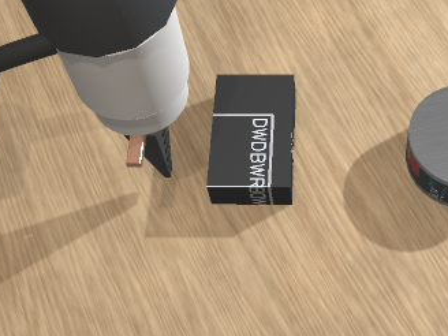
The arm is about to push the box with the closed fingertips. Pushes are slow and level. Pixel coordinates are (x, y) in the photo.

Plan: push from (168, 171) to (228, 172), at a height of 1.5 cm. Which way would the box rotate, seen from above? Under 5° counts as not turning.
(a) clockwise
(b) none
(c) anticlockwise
c
